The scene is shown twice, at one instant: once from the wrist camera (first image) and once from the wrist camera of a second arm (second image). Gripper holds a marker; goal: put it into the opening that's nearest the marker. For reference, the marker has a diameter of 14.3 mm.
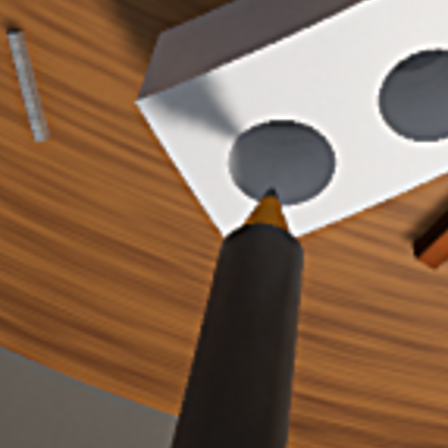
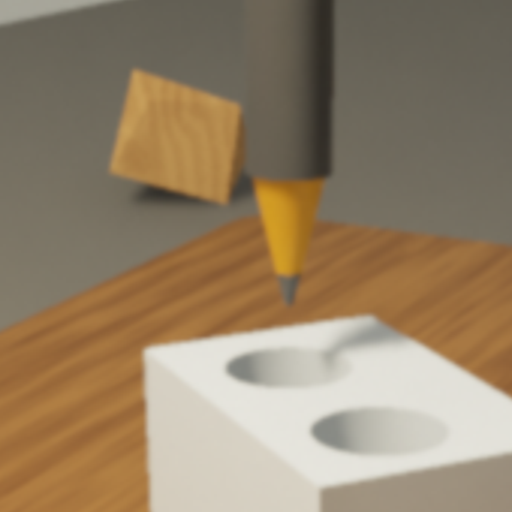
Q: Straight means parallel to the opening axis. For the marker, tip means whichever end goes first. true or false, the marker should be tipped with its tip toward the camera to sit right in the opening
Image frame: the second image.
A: false
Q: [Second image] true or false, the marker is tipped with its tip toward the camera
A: true
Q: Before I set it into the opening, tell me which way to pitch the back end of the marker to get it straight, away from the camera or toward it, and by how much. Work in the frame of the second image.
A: Toward the camera by 4°
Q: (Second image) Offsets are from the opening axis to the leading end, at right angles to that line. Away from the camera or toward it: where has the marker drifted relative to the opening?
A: Away from it
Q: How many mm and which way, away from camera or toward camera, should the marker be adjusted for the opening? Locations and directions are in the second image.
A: 2 mm toward the camera.
